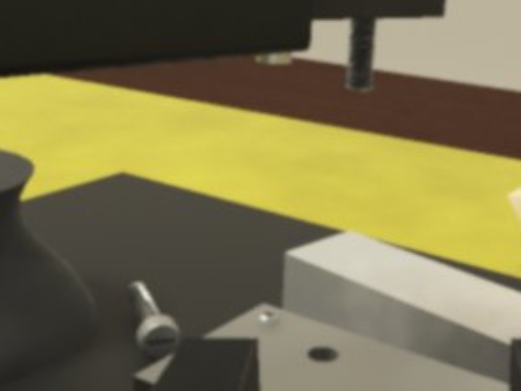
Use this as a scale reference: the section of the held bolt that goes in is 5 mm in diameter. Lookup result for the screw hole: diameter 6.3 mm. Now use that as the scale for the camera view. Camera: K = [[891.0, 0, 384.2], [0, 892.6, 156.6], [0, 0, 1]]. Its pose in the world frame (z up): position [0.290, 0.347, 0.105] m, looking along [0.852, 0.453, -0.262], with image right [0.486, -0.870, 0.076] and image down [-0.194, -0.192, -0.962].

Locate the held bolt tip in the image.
(358, 87)

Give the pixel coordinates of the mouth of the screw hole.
(323, 354)

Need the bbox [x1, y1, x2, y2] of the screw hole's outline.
[306, 346, 339, 362]

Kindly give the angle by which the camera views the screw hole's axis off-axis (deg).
62.1°

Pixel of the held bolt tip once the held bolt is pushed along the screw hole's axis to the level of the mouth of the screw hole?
(340, 356)

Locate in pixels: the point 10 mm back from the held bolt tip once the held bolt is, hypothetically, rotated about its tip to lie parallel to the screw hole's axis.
(362, 31)

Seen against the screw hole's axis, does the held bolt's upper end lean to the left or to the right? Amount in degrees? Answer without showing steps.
left, 0.1°

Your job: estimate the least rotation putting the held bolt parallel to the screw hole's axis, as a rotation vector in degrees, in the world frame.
[0, 0, 0]

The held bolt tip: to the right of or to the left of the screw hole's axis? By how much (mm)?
right, 3 mm

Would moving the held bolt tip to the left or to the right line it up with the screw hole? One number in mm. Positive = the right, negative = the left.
-3

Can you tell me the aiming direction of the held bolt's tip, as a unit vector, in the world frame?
[0.00, 0.00, -1.00]

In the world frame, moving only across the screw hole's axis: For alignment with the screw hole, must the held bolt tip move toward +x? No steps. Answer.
no

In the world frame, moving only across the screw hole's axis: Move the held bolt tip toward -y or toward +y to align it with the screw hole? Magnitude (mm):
+y, 3 mm
